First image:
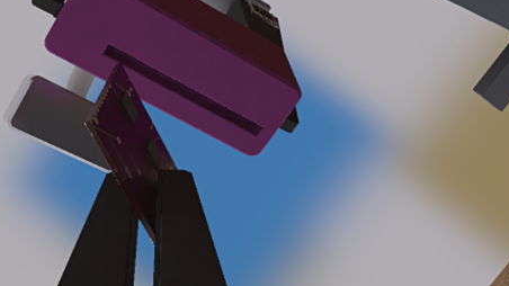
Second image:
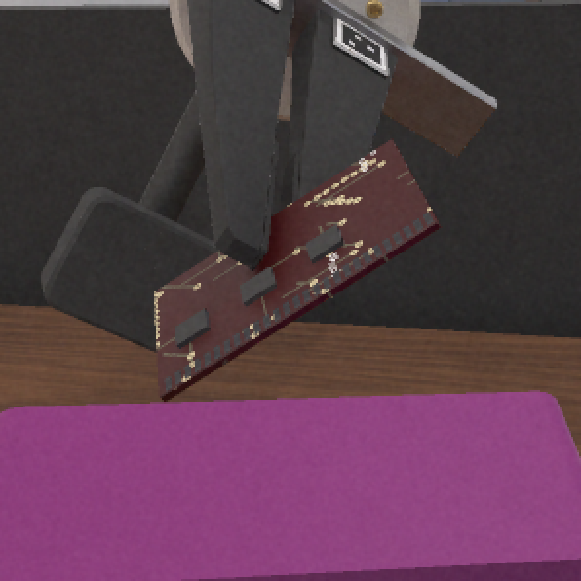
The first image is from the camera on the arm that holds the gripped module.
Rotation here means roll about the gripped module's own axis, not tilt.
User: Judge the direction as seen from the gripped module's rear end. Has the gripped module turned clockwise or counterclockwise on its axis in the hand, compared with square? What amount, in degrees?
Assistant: Counterclockwise, 25.7 degrees
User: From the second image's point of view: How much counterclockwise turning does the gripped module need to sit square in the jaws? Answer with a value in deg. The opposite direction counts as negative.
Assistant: 25.7
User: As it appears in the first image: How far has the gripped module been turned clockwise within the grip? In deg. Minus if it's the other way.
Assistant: -25.7
